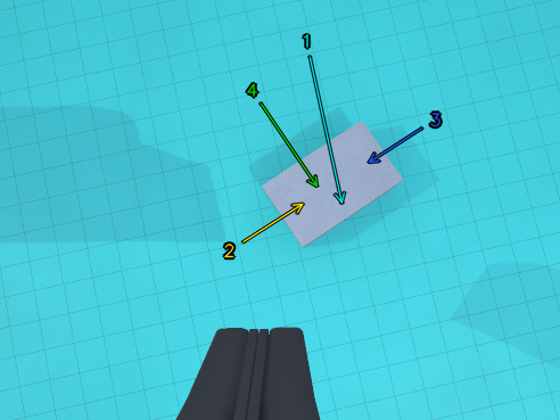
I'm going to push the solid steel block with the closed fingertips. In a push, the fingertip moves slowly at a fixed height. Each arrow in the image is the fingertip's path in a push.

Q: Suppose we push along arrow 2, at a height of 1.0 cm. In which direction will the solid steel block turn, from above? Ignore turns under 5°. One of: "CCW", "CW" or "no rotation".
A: no rotation
